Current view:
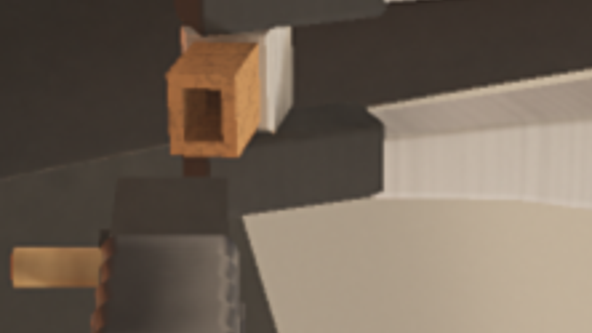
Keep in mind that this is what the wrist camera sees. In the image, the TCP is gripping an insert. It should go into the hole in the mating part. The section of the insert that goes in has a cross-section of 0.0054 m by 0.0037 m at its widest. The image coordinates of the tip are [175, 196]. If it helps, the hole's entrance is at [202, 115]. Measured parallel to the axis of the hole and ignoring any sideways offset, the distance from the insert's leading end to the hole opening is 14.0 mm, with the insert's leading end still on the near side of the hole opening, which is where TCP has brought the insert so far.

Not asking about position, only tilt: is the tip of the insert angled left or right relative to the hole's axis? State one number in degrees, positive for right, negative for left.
-12
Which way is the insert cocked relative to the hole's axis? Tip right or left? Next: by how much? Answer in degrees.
12 degrees left
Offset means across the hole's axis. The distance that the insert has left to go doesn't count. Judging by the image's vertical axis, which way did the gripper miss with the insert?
Down
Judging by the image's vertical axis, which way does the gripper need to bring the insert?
Up
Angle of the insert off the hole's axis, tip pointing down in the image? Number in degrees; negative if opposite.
0
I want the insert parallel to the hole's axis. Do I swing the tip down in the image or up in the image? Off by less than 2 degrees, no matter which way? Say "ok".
ok
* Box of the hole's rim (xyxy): [181, 87, 223, 143]
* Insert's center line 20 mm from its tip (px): [171, 267]
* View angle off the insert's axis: 20 degrees
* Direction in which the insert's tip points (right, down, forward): [0.00, -0.44, 0.90]
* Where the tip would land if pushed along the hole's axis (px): [204, 153]
